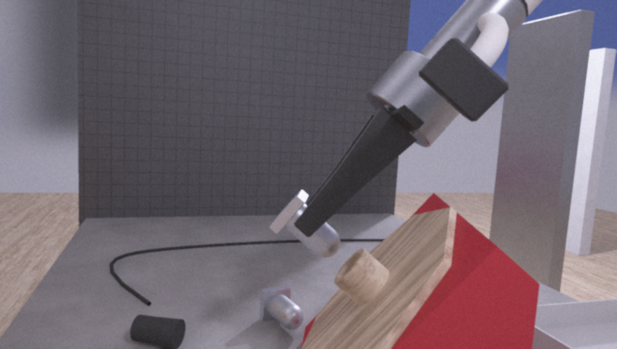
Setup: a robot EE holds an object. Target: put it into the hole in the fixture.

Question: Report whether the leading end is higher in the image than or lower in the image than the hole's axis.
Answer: Higher

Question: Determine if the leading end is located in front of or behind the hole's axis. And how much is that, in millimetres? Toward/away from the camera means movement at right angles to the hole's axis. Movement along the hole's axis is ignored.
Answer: Hard to tell from this view: somewhere between 7.0 mm behind and 20.0 mm behind. I'd look again from closer, or from another side.
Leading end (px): [336, 252]
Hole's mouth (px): [348, 265]
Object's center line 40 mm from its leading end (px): [294, 215]
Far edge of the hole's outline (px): [346, 263]
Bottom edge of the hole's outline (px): [337, 278]
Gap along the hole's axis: 9.3 mm
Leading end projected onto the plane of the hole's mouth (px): [345, 260]
